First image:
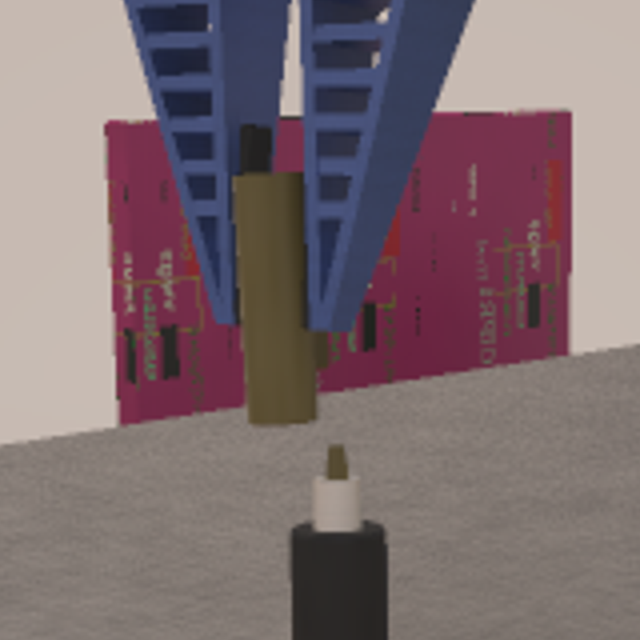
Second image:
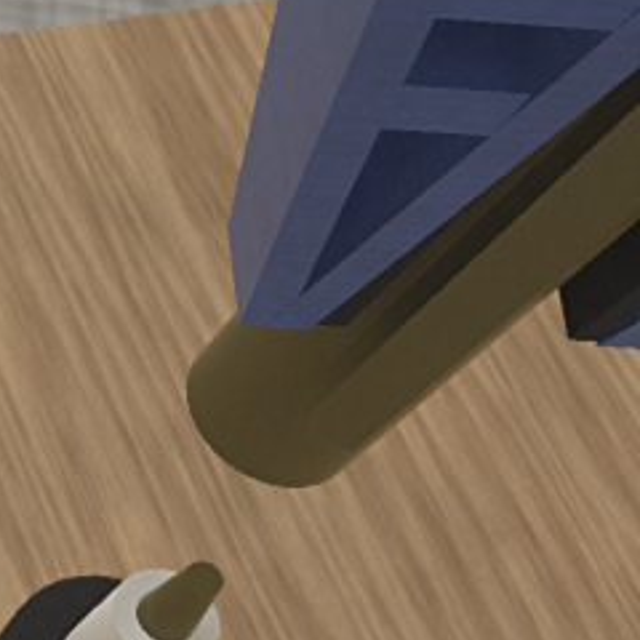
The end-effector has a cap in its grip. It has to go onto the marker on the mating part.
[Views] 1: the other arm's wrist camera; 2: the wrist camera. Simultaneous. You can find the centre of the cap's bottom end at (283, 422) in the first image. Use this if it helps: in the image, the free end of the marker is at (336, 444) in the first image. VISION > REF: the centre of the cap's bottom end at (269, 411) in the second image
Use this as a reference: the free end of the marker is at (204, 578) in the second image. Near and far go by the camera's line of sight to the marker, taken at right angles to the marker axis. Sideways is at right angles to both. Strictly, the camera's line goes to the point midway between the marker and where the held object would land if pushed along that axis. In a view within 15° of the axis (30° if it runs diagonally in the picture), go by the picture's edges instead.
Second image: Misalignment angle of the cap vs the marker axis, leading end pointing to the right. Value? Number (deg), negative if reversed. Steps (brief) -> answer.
Leading end at (269, 411)
10 mm back along its center line: (385, 297)
If it were straight, that would be at (373, 292)
The difference has a component of 12.1 px to the right
At about 21.18 px/mm, that's 12.1 / 21.18 = 0.6 mm
Its rear end leans asin(0.6 / 10) = 3° that way, so its leading end points to the left
Answer: -3
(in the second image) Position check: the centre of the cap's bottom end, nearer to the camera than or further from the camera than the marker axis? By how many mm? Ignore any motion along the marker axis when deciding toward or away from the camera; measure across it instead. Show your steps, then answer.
The second image: leading end at (269, 411), marker at (204, 578)
The first image: leading end at (283, 422), marker at (336, 444)
Let g be the gap along the axis, d the offset away from the second image's camera, and s the offset to the right in the second image
s ≈ -3.5 mm
In the second image it looks 8.8 mm out along the axis: 0.62 g + 0.78 d + 0.03 s = 8.8
In the first image it looks 3.3 mm out along the axis: 0.99 g - 0.03 d + 0.16 s = 3.3
Solving: g = 4.1 mm, d = 8.1 mm
Answer: Further, 8.1 mm
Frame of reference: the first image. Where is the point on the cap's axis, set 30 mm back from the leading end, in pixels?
(270, 204)
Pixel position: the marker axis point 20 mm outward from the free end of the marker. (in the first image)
(333, 303)
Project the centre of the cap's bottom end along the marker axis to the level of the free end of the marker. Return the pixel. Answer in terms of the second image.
(232, 453)
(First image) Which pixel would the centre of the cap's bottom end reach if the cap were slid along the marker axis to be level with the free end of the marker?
(283, 451)
